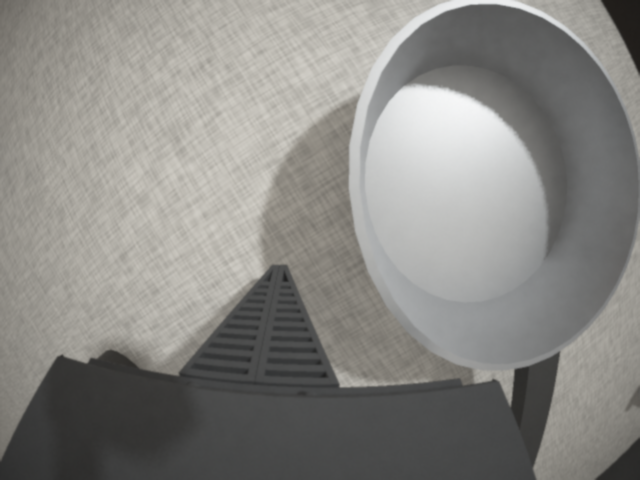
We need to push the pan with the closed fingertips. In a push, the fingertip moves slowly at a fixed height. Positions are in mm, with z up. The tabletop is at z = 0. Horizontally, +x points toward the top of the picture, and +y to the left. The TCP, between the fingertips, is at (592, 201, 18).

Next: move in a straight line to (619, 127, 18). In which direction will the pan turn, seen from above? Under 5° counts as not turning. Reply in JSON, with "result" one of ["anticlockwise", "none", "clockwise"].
{"result": "none"}

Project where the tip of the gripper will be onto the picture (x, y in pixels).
(432, 220)
